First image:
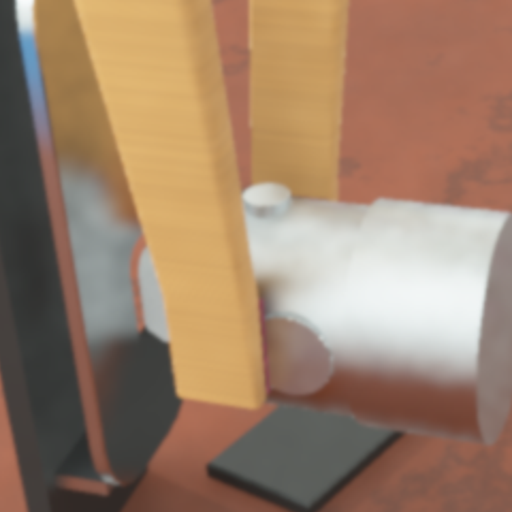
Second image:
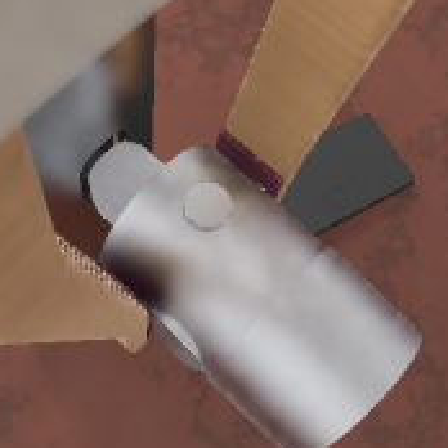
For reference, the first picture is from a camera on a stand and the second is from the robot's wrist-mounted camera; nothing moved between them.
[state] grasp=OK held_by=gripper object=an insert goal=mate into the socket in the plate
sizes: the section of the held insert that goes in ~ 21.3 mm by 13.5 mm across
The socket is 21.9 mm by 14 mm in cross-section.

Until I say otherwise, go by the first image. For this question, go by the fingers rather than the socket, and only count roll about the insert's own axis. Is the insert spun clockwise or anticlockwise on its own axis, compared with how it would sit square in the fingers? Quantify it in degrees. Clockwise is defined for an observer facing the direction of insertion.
clockwise, 1 deg
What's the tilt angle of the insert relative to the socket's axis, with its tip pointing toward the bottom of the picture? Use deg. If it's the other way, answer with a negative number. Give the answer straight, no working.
0
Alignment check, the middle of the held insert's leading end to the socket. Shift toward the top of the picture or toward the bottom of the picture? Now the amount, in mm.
0.0 mm
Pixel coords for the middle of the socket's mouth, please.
(148, 283)
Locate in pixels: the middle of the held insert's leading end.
(153, 284)
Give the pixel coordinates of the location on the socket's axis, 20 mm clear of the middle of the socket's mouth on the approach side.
(243, 295)
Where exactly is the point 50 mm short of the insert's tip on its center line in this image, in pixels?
(397, 317)
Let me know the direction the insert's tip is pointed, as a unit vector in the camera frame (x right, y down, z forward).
[-0.93, -0.15, 0.32]
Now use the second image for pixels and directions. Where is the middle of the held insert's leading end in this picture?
(109, 171)
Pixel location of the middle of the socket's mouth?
(105, 168)
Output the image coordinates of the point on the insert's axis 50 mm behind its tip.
(283, 329)
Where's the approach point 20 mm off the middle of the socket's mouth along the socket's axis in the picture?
(173, 227)
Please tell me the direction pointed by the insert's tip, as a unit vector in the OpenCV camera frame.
[-0.71, -0.69, 0.13]
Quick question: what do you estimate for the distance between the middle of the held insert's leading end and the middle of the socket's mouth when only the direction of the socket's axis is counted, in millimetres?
1.1 mm
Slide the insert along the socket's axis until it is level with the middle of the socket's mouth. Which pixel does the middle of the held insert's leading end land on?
(105, 168)
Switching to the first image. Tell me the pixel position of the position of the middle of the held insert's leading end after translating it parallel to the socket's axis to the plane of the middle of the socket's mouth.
(148, 283)
